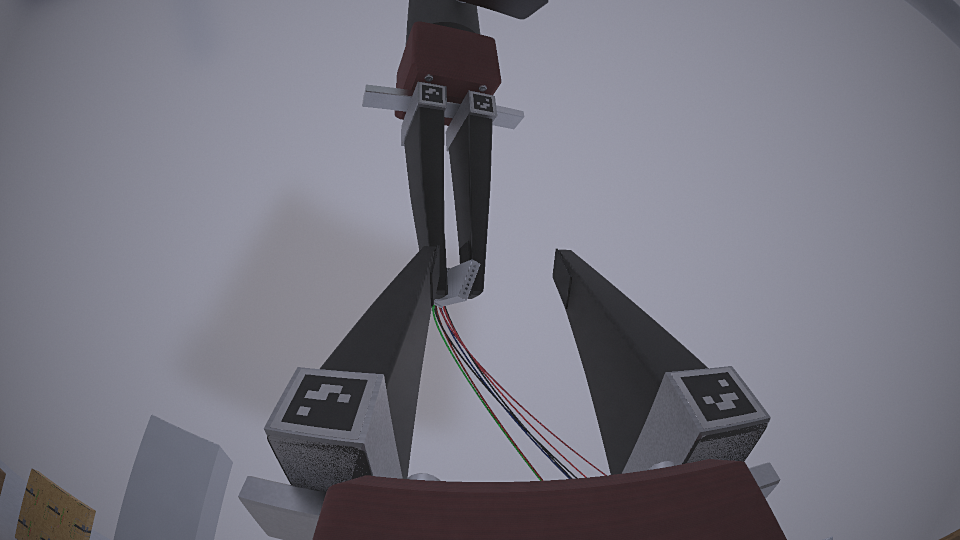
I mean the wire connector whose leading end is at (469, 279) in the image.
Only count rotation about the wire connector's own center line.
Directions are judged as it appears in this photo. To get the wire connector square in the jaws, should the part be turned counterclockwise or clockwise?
Counterclockwise
